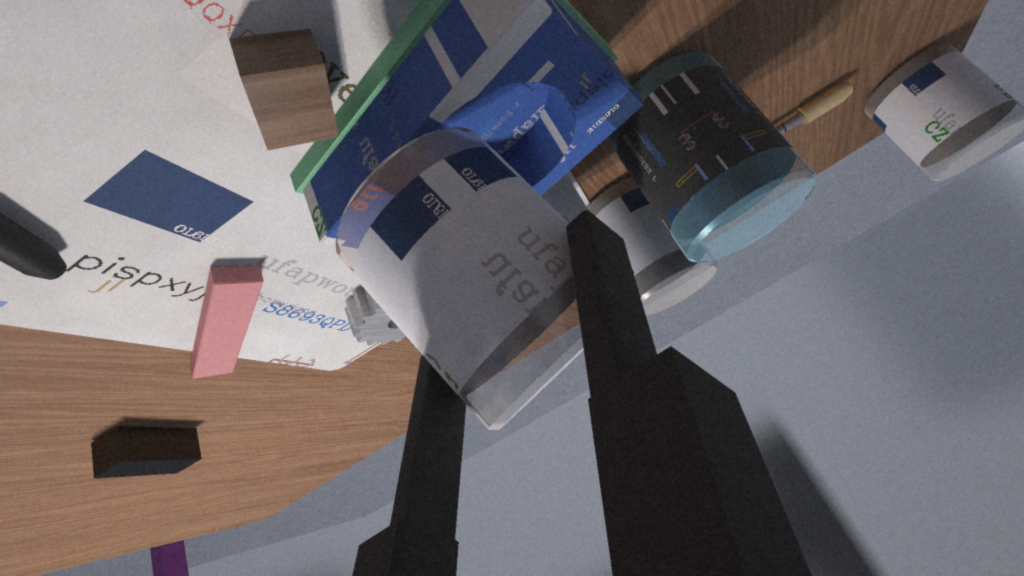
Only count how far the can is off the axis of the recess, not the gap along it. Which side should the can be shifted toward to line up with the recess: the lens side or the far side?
the far side
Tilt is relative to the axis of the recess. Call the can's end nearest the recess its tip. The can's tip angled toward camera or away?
toward
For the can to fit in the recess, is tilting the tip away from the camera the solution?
Yes
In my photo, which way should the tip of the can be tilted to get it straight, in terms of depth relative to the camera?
Away from the camera
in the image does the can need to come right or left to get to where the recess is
right
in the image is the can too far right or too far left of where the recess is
too far left
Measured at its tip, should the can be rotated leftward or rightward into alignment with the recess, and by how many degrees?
Rightward, 17°
